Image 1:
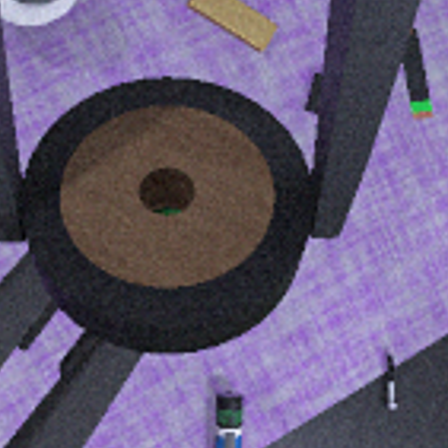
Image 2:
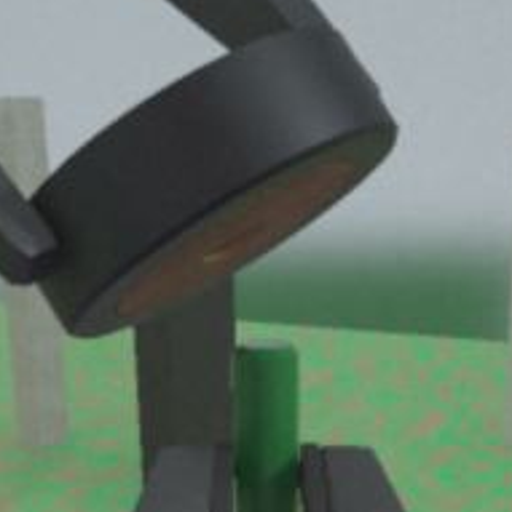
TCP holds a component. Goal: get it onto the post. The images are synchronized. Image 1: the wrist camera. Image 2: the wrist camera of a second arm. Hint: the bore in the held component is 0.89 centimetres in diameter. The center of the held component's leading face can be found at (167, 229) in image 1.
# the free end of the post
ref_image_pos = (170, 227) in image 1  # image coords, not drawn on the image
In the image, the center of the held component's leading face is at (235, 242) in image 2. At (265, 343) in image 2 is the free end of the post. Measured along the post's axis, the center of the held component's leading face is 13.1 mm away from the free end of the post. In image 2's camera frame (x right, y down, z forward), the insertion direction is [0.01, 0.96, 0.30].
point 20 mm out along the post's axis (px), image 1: (204, 231)
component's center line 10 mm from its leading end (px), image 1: (167, 200)
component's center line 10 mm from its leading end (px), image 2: (193, 171)
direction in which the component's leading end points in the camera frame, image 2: [0.52, 0.86, 0.00]
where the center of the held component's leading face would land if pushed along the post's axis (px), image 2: (237, 347)
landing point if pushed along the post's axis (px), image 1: (147, 226)

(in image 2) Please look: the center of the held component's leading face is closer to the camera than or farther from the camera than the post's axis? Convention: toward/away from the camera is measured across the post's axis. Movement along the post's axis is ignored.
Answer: closer

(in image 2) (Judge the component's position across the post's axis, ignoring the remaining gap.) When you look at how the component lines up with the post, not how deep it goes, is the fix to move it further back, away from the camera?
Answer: Yes

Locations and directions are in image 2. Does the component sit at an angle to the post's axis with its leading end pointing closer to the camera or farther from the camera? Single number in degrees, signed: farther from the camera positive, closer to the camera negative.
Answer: -17

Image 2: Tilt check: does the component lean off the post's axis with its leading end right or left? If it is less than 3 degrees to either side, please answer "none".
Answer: right

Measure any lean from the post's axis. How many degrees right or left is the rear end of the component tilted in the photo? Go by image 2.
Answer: 31° left.
